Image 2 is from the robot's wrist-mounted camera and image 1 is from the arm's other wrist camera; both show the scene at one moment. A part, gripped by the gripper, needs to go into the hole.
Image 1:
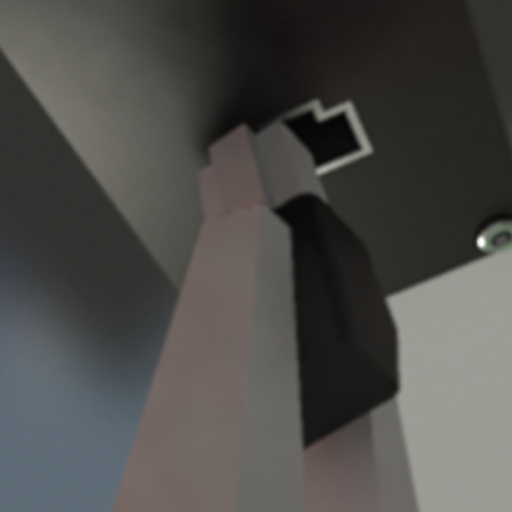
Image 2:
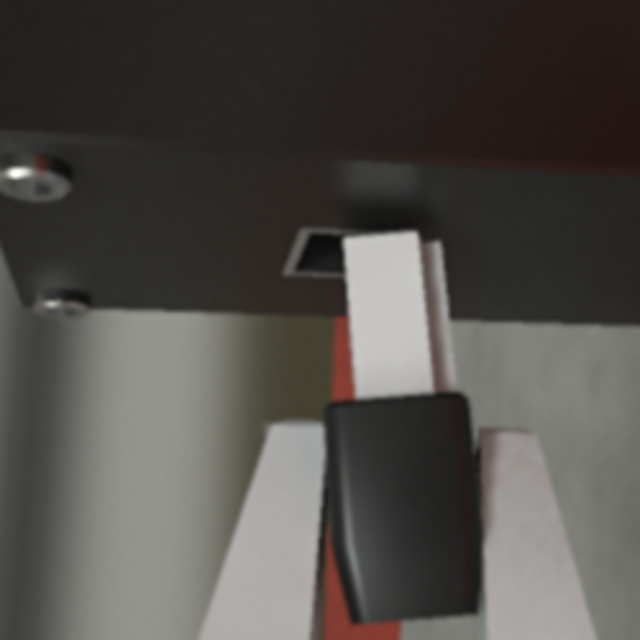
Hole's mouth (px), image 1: [306, 150]
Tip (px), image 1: [253, 162]
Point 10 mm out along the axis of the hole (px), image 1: [327, 211]
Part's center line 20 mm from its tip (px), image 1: [288, 292]
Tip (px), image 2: [381, 253]
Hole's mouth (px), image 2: [336, 254]
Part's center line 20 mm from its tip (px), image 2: [400, 467]
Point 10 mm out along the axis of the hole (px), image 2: [337, 352]
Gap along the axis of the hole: 1.7 mm
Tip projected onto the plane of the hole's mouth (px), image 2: [380, 235]
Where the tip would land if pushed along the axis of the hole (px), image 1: [250, 152]
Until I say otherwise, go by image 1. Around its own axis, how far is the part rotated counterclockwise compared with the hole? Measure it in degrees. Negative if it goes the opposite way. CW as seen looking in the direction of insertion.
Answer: 12.5
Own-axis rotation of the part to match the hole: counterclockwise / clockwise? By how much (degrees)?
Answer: 12.5° clockwise
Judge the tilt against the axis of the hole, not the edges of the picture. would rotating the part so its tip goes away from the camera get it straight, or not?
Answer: no
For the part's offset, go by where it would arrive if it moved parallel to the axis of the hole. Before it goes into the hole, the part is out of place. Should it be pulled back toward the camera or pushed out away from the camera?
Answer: Pushed out
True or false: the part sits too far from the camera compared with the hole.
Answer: False
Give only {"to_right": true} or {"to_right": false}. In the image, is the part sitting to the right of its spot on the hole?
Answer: {"to_right": false}
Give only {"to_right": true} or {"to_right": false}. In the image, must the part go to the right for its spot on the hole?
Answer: {"to_right": true}
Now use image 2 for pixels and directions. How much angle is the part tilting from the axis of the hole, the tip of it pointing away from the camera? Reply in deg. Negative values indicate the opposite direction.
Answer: -0.8
